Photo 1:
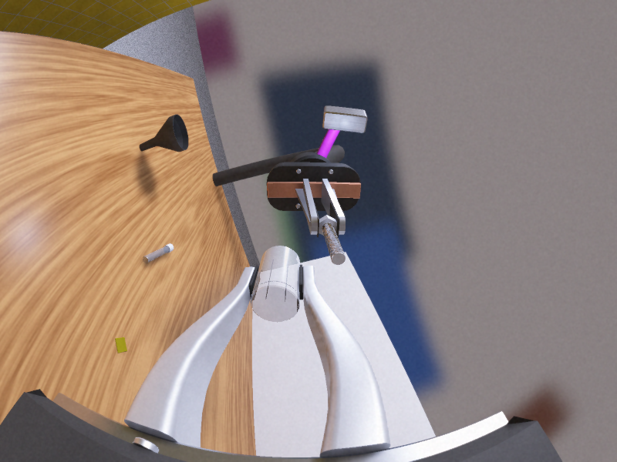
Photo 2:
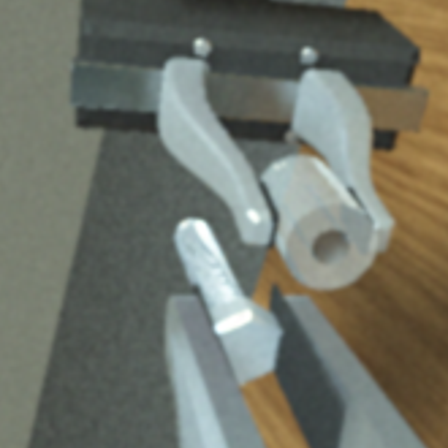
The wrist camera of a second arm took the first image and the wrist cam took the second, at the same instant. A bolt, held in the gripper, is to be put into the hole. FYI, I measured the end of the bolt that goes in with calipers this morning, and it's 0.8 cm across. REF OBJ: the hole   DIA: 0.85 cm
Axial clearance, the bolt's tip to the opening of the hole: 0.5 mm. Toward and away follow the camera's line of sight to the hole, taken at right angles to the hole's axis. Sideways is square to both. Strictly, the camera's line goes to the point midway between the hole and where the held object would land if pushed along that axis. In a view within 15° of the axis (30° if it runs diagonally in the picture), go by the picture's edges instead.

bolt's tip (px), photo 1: (338, 259)
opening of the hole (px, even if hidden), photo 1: (280, 262)
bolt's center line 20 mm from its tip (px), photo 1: (332, 242)
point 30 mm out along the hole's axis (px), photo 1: (284, 238)
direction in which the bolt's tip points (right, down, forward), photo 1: [0.07, 0.41, -0.91]
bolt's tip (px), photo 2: (193, 236)
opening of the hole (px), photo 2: (331, 247)
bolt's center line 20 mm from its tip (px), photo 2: (210, 276)
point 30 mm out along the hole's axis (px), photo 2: (374, 312)
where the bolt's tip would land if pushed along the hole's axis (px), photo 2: (192, 235)
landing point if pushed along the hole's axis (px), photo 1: (338, 259)
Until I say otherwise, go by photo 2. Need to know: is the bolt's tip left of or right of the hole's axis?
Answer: left
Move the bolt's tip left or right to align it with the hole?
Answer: right
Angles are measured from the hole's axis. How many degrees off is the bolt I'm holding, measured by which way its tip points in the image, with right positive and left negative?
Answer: -2°
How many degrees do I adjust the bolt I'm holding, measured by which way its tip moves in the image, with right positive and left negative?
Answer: 2°
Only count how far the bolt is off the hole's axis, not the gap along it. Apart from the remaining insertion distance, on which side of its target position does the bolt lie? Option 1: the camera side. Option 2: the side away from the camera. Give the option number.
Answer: 1
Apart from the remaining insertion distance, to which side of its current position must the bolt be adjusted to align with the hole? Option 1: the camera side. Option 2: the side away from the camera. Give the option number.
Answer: 2
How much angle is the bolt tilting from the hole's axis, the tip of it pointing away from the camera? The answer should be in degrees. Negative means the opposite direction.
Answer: -1
